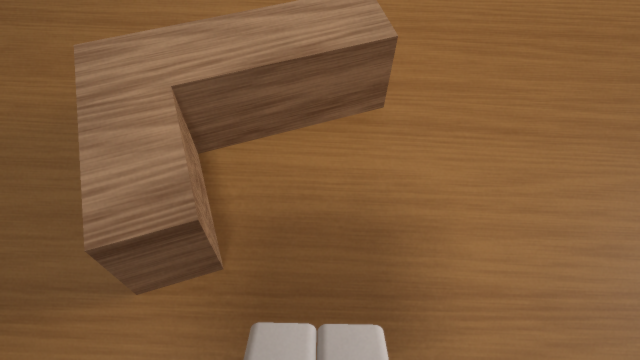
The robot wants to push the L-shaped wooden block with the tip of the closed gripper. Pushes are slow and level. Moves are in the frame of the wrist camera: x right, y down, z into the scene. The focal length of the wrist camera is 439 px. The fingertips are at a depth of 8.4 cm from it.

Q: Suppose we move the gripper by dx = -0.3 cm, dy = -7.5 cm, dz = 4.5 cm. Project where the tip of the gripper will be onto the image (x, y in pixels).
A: [306, 38]

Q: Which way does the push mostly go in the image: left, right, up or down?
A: up

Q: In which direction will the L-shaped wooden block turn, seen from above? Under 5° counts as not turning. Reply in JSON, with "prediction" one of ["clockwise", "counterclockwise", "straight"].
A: {"prediction": "counterclockwise"}
